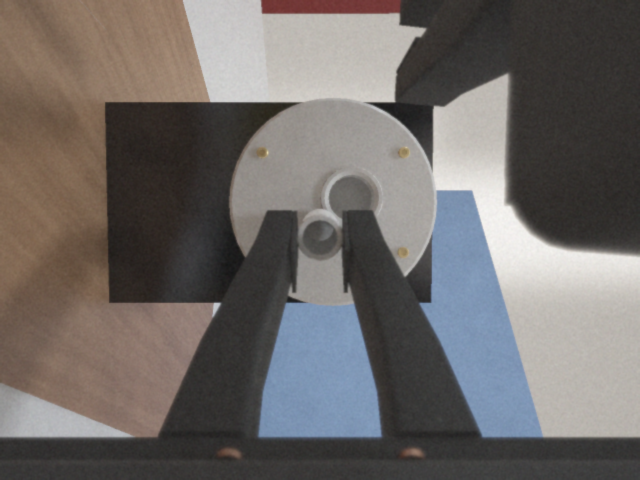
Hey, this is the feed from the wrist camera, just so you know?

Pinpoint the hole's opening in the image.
(351,197)

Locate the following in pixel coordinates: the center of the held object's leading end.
(319,227)

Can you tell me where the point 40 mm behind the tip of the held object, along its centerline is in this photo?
(319,235)

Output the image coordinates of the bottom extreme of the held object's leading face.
(319,245)

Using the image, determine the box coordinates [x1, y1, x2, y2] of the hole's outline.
[328, 174, 374, 220]

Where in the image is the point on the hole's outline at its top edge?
(351,174)

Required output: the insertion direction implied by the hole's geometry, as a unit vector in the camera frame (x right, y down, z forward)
[0.00, -0.05, 1.00]

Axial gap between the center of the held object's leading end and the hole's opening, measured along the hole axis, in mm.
Can't tell exactly from nearly end-on: probably 0 to 18 mm. A look from the side would help.

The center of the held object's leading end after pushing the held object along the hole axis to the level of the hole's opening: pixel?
(320,227)

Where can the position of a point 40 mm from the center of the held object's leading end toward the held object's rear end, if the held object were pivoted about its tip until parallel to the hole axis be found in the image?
(319,230)

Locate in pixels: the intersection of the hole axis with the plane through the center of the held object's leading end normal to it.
(351,197)

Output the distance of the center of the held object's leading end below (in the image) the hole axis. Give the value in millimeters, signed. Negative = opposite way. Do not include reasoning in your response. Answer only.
12.1

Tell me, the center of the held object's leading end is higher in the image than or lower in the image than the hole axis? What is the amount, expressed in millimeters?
lower, 12.1 mm

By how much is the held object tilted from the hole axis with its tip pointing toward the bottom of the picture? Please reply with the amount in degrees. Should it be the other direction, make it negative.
-2

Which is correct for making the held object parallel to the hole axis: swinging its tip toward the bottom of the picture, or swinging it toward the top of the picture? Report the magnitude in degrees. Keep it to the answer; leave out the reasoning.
down, 2°
